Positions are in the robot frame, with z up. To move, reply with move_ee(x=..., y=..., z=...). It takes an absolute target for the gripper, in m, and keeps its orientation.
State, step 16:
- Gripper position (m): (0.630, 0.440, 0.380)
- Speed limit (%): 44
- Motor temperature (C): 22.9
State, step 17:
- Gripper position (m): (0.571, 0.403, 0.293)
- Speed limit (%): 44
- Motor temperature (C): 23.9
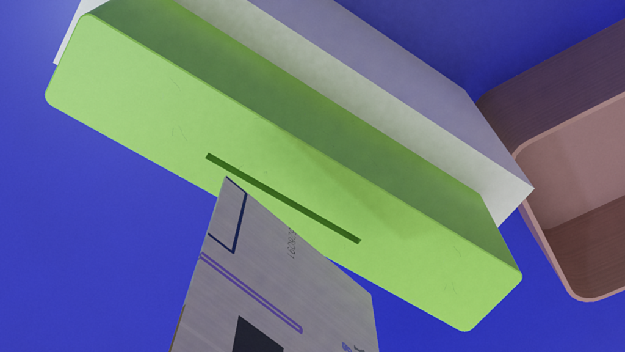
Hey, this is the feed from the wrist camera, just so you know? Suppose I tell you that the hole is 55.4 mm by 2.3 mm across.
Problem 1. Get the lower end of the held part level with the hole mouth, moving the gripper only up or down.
move_ee(x=0.571, y=0.403, z=0.270)
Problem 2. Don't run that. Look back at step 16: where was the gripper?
(0.630, 0.440, 0.380)
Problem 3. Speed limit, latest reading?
44%
